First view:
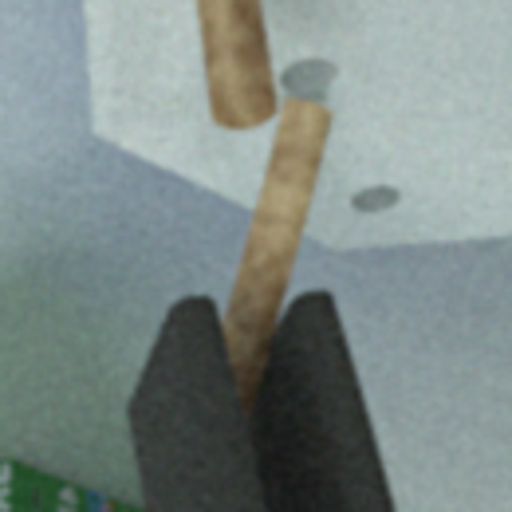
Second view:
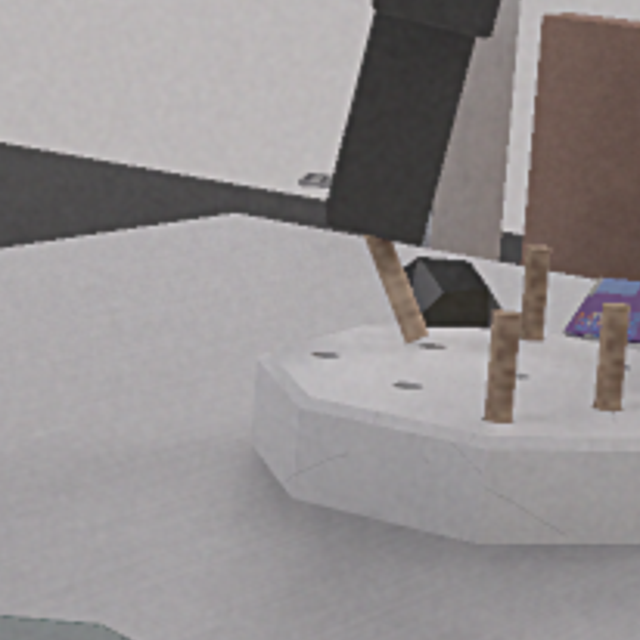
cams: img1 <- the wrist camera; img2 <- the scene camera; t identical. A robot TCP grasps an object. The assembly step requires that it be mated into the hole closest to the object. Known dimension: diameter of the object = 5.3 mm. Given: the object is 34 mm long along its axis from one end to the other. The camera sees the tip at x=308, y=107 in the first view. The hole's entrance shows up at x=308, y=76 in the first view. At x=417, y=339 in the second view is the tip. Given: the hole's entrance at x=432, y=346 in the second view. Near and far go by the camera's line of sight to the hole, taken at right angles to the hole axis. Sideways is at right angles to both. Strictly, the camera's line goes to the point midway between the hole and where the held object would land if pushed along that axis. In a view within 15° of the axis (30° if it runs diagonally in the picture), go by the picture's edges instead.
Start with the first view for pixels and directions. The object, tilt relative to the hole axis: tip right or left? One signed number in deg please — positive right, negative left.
24
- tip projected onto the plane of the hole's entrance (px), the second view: x=417, y=346
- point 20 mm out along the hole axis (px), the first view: x=337, y=259

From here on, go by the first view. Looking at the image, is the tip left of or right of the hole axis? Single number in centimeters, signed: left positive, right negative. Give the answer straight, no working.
0.05

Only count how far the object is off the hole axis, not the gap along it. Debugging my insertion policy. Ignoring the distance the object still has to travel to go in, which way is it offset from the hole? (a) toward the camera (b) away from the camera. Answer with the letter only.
b
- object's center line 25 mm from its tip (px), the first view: x=240, y=355
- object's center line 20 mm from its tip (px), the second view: x=382, y=250
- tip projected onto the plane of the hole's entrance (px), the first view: x=306, y=95

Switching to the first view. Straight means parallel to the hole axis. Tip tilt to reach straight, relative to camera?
19° away from the camera.
